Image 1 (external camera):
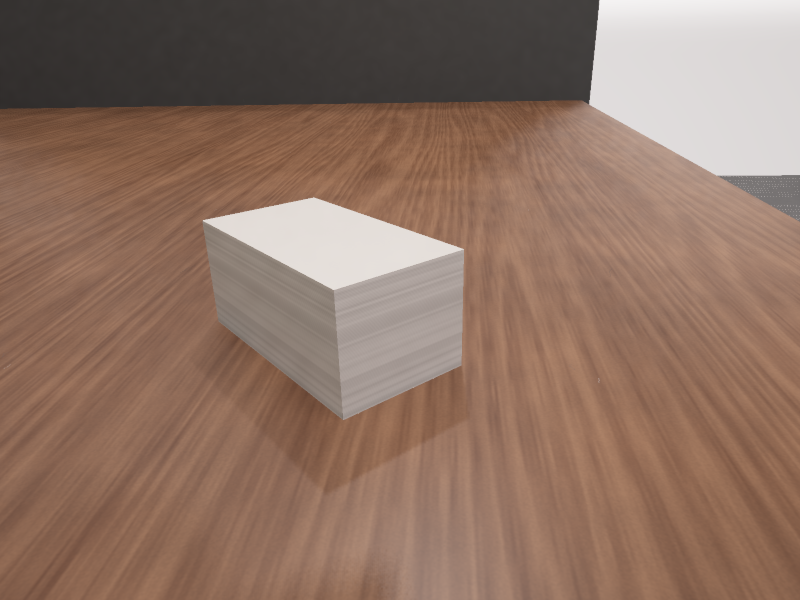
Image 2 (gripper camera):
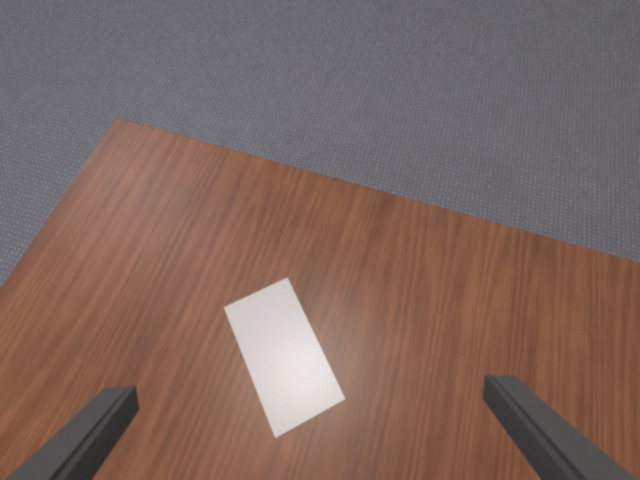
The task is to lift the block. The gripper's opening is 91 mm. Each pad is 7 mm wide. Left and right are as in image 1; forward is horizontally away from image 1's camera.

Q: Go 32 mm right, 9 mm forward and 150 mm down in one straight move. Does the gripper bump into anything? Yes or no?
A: Yes
